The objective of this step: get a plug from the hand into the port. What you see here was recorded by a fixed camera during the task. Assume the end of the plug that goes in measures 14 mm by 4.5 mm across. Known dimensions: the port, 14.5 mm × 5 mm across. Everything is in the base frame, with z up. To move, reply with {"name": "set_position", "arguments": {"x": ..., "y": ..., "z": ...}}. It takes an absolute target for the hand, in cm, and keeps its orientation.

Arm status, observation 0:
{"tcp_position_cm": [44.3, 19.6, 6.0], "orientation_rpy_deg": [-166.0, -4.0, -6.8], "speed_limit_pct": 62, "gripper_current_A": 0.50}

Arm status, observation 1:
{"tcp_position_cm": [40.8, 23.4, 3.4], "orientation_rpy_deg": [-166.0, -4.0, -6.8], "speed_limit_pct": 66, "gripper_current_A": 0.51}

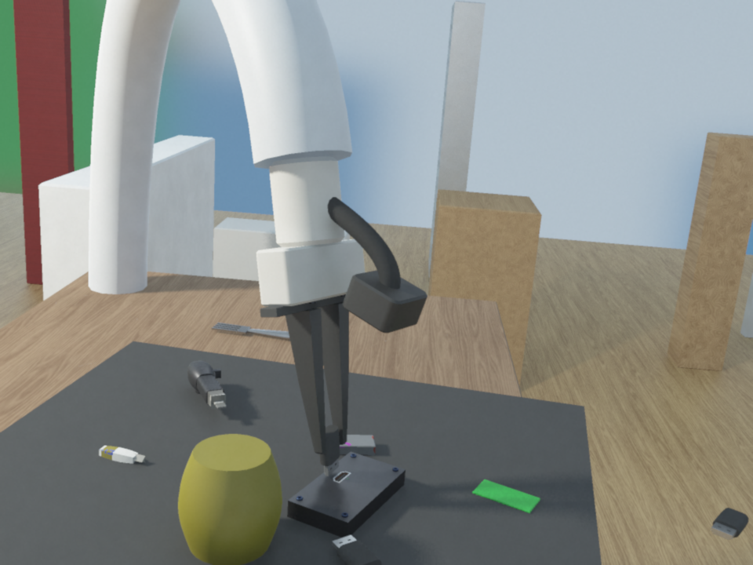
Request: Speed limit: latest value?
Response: 66%
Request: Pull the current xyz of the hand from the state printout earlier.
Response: [40.8, 23.4, 3.4]
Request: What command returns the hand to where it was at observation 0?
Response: {"name": "set_position", "arguments": {"x": 44.3, "y": 19.6, "z": 6.0}}
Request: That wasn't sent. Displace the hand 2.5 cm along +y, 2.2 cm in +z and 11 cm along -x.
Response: {"name": "set_position", "arguments": {"x": 29.8, "y": 25.9, "z": 5.6}}
